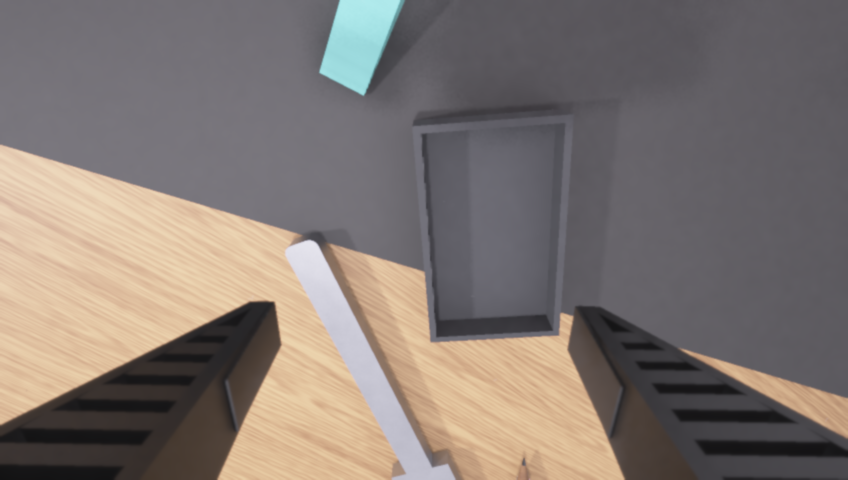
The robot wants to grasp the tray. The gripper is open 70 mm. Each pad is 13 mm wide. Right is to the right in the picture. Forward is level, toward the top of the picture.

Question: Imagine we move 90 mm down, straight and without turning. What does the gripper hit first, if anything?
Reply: Nothing
